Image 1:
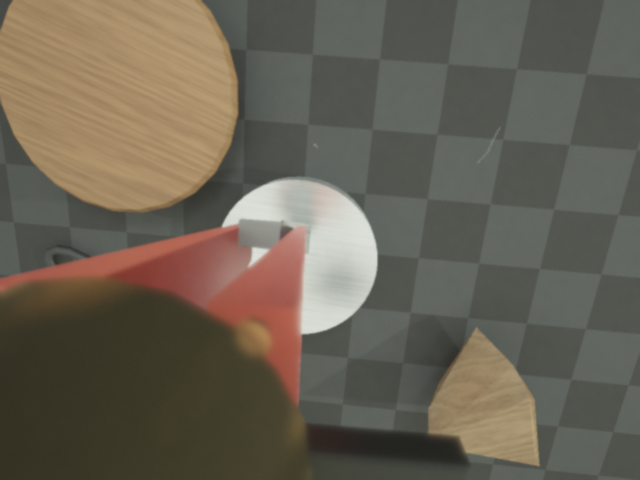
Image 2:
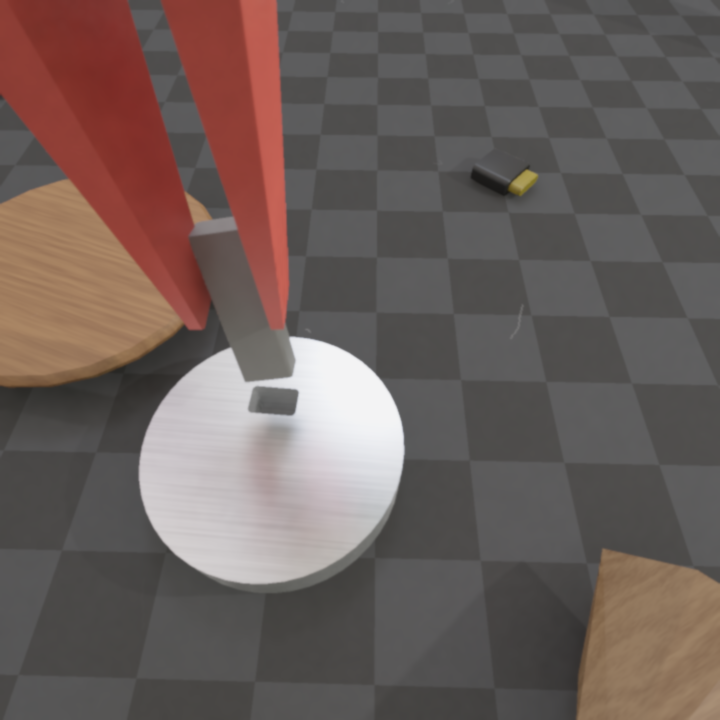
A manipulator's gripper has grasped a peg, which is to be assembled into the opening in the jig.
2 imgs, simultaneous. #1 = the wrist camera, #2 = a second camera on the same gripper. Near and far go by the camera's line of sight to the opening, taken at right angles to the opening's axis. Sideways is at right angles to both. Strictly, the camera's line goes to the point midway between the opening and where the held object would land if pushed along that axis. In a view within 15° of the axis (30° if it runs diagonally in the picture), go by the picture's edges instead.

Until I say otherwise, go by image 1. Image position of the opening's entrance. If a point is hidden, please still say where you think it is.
(294, 232)

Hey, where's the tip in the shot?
(293, 242)

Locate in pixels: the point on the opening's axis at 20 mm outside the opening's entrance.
(289, 241)

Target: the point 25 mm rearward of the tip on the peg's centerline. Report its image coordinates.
(279, 238)

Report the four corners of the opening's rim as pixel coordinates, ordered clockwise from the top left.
(279, 219), (311, 224), (308, 244), (277, 240)

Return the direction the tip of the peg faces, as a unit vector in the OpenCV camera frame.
[0.19, 0.08, 0.98]

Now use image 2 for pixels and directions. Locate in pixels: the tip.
(270, 370)

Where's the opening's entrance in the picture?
(273, 400)

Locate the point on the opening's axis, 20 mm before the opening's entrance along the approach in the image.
(264, 371)

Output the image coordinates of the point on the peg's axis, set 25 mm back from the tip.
(248, 307)

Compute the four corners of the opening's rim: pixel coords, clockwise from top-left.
(253, 385), (300, 388), (295, 416), (246, 412)

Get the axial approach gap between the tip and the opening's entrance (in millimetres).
21

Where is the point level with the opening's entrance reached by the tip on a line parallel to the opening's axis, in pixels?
(279, 400)

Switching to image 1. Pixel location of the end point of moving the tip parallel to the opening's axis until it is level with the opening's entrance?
(298, 232)

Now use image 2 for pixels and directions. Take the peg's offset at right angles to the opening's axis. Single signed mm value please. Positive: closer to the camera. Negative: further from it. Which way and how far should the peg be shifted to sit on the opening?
-1

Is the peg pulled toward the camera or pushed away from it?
pulled

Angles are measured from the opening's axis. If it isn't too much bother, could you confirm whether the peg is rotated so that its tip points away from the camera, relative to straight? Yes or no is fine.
No

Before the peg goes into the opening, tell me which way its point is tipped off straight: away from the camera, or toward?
Toward

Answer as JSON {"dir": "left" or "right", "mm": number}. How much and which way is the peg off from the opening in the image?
{"dir": "right", "mm": 2}

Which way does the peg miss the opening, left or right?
right

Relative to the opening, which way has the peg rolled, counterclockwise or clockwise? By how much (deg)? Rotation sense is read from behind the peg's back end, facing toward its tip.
5.1 degrees counterclockwise

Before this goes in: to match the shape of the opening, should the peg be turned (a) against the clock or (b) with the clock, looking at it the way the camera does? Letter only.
b

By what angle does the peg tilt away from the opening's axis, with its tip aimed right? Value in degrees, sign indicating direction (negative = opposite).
2.2

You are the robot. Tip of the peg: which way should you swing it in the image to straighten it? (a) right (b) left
b

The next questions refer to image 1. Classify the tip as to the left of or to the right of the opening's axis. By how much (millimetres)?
2 mm right

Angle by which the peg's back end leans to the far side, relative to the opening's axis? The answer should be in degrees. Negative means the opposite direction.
-13.8

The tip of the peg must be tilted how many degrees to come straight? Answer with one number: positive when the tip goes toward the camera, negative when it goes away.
+13.8°
